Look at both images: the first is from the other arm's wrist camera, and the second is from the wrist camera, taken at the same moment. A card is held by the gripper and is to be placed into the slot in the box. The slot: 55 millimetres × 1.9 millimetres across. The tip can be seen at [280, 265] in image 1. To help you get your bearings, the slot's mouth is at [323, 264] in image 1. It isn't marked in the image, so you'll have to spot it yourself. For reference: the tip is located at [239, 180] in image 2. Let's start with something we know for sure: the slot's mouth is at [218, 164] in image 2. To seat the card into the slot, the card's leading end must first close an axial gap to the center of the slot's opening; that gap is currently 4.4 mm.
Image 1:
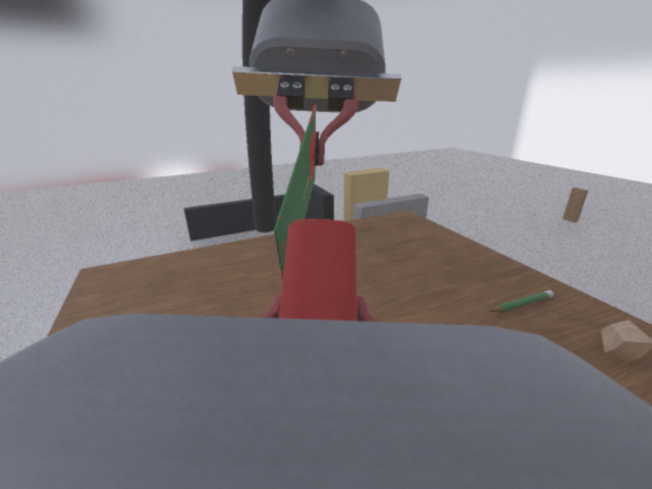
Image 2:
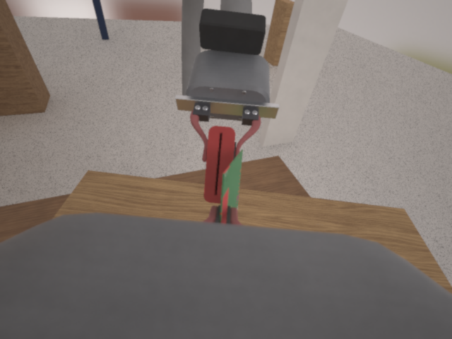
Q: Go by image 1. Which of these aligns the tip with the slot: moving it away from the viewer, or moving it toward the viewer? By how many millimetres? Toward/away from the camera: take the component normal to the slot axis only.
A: 12.8 mm toward
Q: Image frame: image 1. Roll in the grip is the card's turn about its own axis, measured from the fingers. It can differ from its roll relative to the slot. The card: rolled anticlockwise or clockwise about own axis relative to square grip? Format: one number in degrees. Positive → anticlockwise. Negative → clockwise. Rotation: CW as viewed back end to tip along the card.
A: 0
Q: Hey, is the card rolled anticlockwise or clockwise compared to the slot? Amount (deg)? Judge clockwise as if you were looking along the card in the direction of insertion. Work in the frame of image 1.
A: 1 deg anticlockwise
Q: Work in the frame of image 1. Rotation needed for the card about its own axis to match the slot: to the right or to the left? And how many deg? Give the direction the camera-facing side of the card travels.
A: 1 deg left
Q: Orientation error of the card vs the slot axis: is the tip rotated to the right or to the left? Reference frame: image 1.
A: Left
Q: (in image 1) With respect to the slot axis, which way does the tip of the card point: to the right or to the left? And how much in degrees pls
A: 8 deg left
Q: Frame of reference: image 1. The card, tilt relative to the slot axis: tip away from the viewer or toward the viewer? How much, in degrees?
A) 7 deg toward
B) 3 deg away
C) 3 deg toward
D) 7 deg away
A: C
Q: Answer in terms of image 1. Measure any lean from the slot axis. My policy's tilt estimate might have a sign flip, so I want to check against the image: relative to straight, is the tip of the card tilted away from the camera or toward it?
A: The tip is tilted toward the camera.
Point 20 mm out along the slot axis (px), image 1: [324, 225]
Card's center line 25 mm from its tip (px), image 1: [292, 223]
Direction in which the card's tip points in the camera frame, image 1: [-0.17, 0.81, -0.56]
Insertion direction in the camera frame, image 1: [-0.03, 0.86, -0.51]
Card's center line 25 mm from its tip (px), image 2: [235, 189]
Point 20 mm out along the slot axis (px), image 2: [216, 168]
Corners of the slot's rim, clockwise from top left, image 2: [219, 133], [222, 133], [216, 194], [214, 194]
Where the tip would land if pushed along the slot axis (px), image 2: [239, 179]
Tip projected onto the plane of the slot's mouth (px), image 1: [279, 274]
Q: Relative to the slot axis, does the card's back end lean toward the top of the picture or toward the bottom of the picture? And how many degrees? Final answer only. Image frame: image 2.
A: 3 deg down
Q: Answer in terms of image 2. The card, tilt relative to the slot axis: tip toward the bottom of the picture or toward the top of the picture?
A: Up
